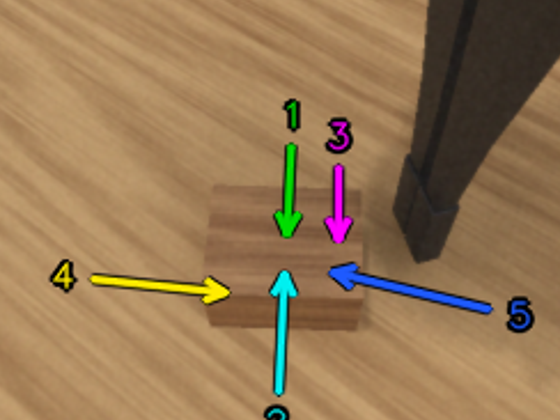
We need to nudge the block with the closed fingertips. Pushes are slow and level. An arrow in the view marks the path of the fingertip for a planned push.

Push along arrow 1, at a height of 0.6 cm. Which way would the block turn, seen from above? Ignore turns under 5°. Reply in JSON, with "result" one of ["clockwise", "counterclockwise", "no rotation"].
{"result": "no rotation"}
